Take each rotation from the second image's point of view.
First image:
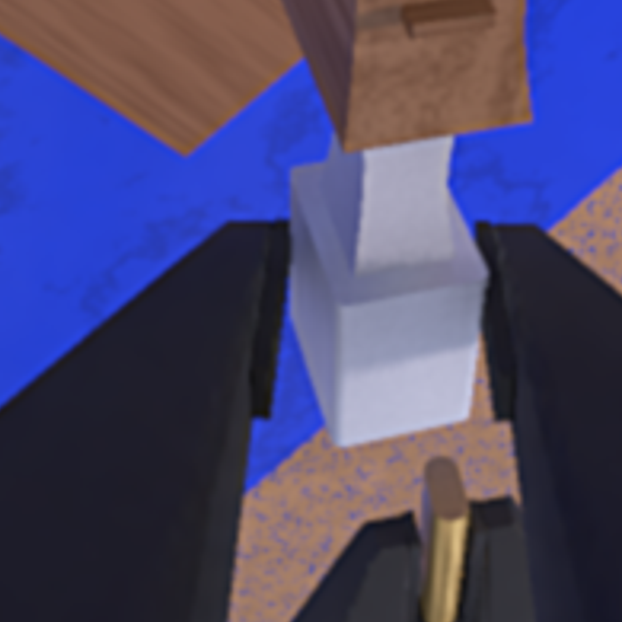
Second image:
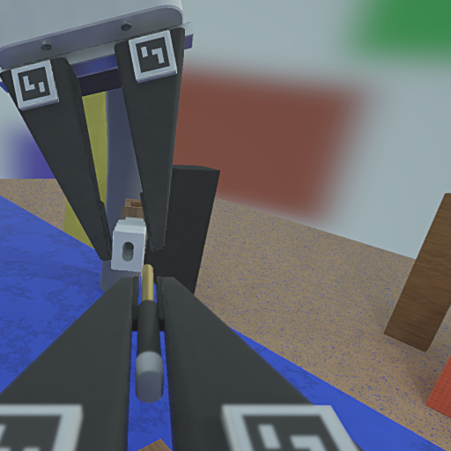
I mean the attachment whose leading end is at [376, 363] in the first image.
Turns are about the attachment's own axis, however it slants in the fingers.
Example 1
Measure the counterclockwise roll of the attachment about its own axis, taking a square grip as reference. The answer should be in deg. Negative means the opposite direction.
-17

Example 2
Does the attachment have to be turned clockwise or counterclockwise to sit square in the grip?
counterclockwise
